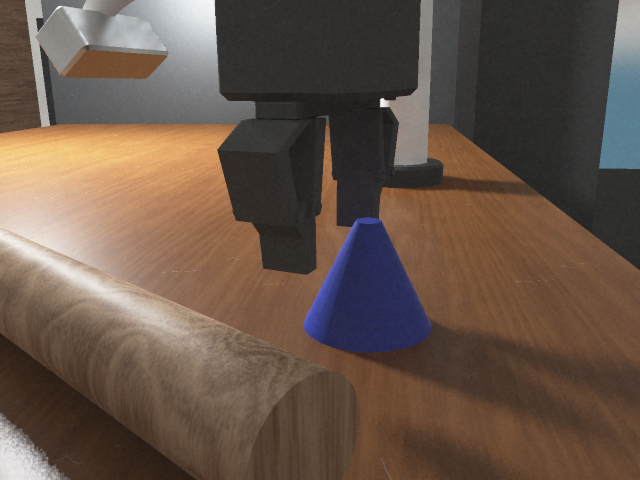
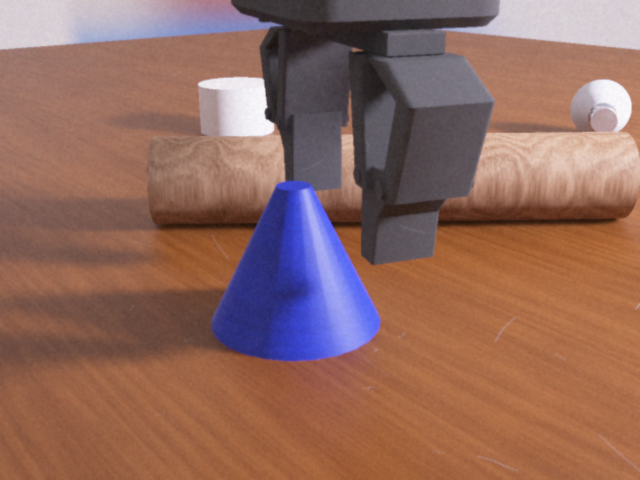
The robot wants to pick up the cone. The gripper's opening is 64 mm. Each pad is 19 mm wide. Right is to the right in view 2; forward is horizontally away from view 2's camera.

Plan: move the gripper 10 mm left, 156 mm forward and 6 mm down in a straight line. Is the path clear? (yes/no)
no
